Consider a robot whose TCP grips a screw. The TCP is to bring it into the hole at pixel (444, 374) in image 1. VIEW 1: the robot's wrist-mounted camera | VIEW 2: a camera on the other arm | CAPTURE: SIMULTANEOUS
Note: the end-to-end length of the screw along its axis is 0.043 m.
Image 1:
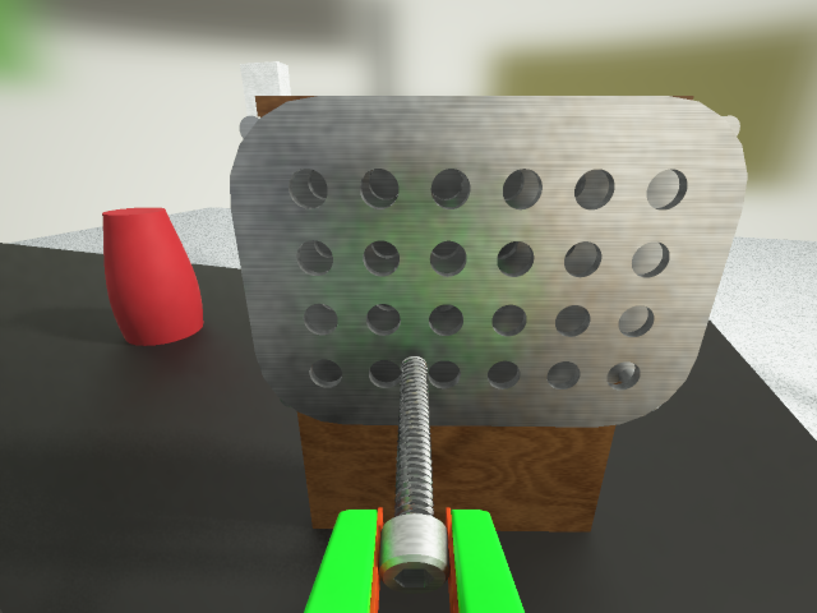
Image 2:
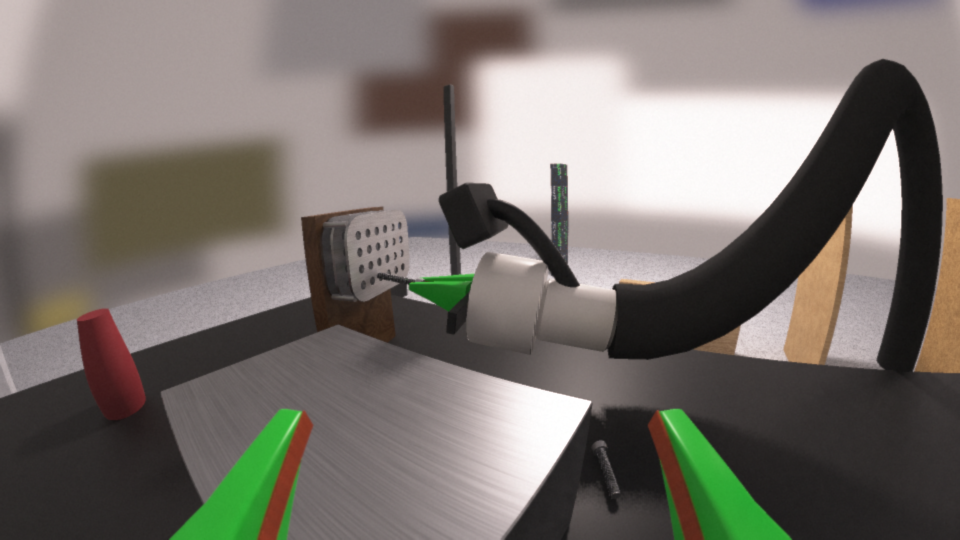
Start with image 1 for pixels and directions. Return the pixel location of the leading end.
(414, 365)
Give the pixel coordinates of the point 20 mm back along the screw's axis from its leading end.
(414, 436)
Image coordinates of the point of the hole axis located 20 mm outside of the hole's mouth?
(450, 432)
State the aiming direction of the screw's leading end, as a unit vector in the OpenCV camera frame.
[0.00, -0.51, 0.86]
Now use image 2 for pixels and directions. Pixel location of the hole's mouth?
(380, 277)
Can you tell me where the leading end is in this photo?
(378, 275)
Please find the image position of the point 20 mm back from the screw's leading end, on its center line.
(398, 279)
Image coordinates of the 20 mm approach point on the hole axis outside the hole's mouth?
(400, 277)
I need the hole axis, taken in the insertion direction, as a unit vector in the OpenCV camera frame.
[-0.96, -0.03, 0.28]
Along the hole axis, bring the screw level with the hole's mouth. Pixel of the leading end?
(376, 275)
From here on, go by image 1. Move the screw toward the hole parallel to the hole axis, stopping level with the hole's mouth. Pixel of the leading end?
(414, 361)
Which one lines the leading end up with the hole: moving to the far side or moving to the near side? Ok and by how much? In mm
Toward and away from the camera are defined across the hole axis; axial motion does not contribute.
3.8 mm to the far side
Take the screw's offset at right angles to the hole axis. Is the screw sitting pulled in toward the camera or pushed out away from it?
Pulled in toward the camera, 3.8 mm.
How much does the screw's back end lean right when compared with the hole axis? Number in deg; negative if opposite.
0
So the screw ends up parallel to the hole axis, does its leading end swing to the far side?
Yes
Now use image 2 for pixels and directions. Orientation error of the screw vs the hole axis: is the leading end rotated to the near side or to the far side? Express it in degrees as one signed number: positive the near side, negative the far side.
3
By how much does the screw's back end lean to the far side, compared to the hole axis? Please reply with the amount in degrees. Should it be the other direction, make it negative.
3
